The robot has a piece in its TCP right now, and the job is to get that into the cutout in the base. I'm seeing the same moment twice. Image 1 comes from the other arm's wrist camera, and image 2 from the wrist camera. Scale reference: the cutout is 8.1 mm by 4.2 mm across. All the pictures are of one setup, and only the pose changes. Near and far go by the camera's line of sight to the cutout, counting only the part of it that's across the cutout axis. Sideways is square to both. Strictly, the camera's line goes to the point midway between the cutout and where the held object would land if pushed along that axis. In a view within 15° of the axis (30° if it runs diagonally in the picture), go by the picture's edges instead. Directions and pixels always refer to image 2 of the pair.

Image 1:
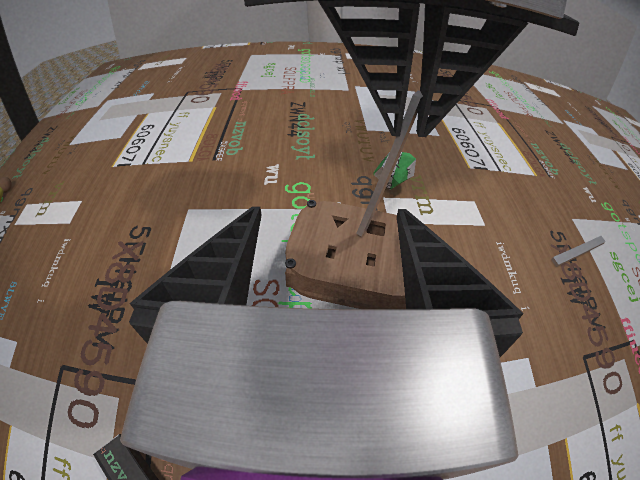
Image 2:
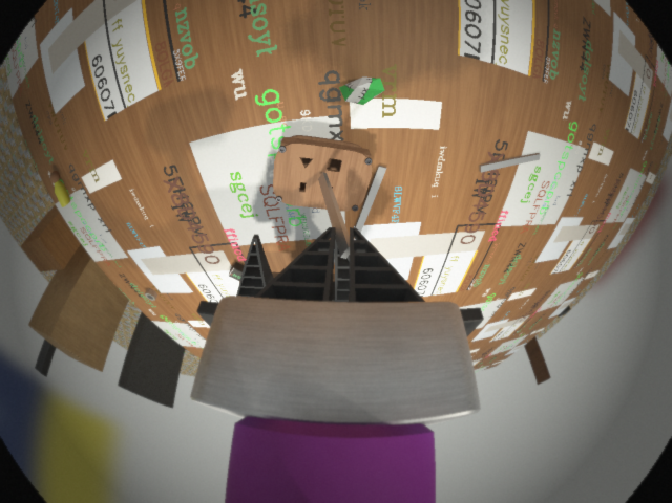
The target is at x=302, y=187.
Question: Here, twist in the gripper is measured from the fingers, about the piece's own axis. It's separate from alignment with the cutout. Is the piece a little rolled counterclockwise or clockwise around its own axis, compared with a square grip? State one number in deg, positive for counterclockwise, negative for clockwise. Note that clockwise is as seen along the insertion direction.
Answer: -31

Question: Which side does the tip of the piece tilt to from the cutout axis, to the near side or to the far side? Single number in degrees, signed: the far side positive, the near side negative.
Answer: +1

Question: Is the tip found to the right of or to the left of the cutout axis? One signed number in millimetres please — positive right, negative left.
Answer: +14

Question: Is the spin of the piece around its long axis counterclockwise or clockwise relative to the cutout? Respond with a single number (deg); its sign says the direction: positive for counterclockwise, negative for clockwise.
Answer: -20

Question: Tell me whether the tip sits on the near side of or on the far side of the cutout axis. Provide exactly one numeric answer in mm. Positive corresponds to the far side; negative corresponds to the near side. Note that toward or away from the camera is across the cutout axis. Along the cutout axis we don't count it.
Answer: -13

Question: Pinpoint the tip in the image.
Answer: x=322, y=176

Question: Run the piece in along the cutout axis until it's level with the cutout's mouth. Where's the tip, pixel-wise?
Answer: x=322, y=173

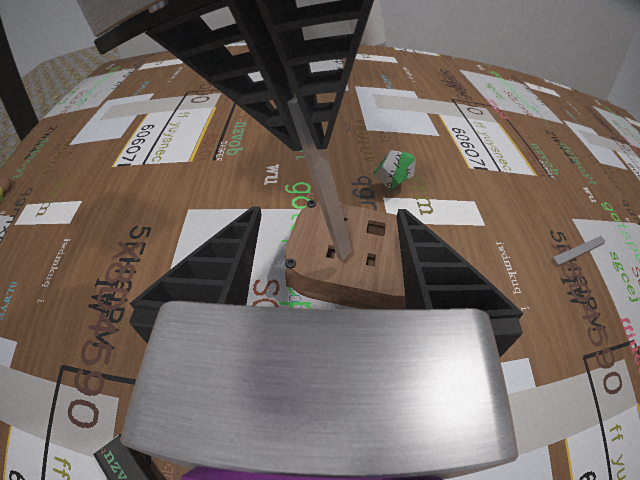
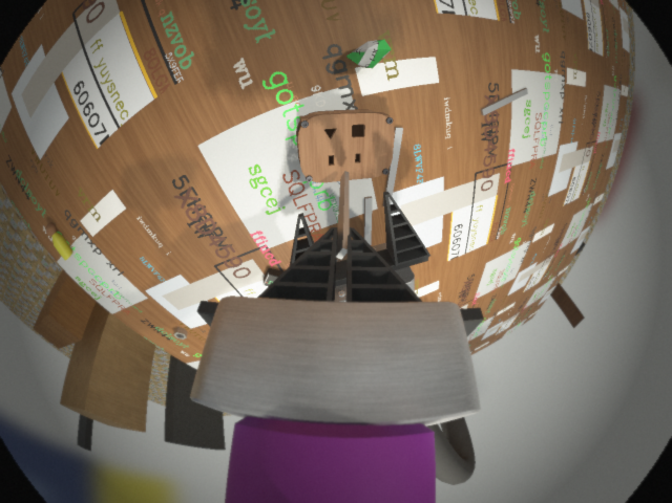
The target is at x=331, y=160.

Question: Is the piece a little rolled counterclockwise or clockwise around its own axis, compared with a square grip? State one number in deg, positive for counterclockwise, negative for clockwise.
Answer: -28

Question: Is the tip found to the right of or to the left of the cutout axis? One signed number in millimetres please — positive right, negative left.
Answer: +3

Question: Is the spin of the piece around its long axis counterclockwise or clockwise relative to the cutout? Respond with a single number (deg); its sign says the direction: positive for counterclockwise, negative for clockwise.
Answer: -28

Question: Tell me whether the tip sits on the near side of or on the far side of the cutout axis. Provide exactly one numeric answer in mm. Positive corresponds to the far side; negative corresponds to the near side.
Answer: +11

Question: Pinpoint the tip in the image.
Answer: x=344, y=175

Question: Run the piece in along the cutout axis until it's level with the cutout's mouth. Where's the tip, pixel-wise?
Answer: x=341, y=169

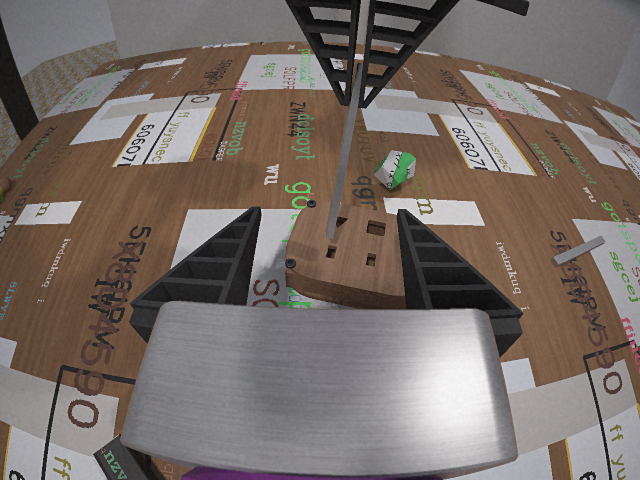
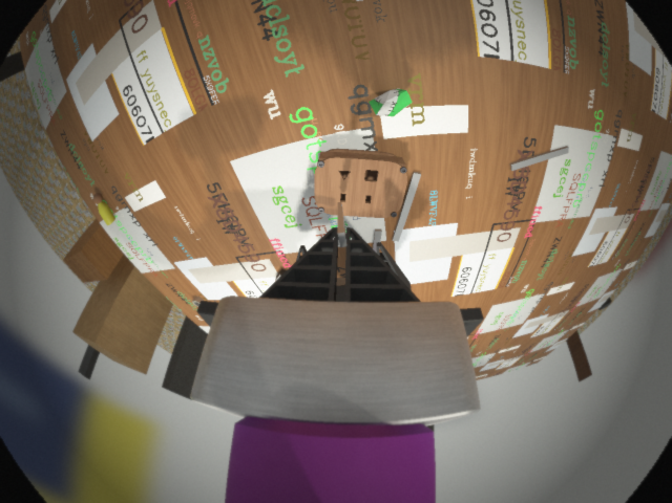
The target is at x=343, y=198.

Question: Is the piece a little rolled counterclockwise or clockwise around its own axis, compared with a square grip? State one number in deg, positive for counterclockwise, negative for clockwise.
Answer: +11

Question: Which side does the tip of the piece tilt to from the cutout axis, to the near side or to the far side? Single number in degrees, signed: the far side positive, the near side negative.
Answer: +24

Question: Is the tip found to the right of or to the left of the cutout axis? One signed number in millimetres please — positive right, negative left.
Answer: -2

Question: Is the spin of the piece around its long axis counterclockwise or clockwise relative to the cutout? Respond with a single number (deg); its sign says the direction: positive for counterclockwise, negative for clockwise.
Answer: +13

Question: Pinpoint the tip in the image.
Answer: x=340, y=206

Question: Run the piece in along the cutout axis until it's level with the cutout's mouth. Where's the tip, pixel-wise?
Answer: x=340, y=197

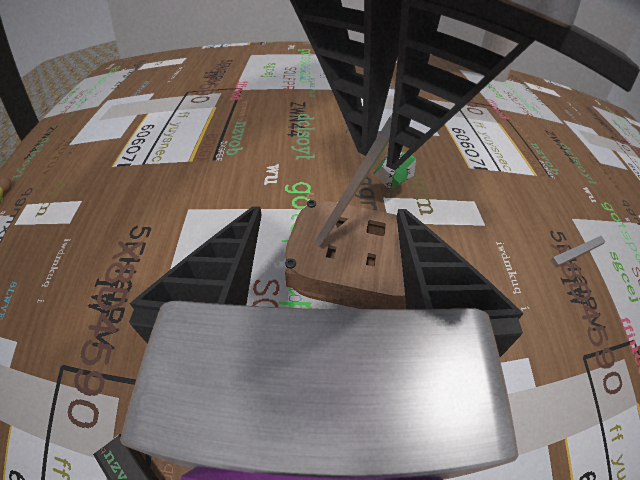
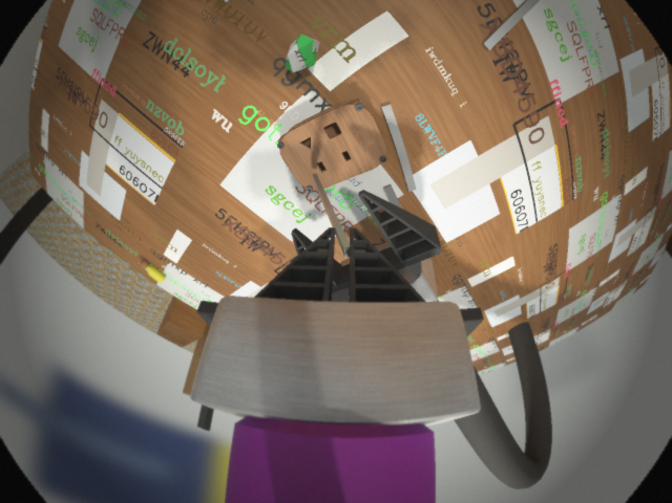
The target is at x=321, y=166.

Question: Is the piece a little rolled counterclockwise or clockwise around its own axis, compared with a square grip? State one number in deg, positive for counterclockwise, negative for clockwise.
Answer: +6

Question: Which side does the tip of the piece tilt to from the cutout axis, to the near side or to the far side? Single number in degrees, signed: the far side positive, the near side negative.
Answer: +5

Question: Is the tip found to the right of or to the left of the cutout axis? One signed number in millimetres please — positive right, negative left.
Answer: -3

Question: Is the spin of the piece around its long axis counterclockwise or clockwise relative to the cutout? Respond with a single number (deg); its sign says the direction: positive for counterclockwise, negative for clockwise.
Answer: -20

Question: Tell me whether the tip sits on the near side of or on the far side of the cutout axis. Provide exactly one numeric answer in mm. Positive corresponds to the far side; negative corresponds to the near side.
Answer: +5

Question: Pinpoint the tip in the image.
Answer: x=315, y=177

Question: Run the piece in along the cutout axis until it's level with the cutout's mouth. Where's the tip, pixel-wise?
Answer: x=316, y=171

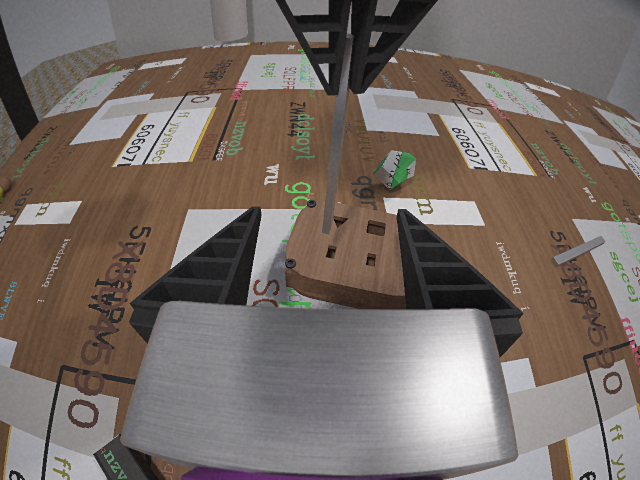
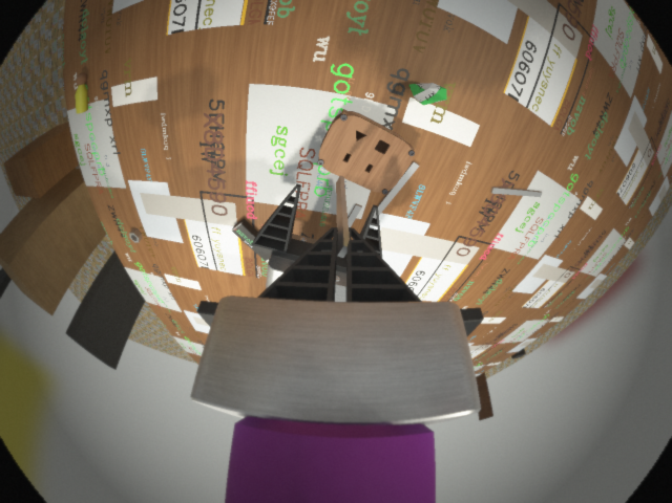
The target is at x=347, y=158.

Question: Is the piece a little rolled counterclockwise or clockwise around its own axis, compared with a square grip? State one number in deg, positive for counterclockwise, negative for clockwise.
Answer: -26

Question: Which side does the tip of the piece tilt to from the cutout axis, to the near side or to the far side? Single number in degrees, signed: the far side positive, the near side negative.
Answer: +2

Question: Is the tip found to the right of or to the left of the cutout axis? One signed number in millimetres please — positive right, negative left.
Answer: -6

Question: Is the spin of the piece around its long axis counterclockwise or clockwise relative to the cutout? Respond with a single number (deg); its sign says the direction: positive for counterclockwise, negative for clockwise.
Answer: 0

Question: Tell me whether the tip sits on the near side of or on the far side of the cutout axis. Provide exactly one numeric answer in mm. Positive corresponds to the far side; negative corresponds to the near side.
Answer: +7

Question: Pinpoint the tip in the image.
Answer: x=340, y=179

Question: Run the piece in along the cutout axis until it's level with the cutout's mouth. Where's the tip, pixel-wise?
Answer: x=340, y=165
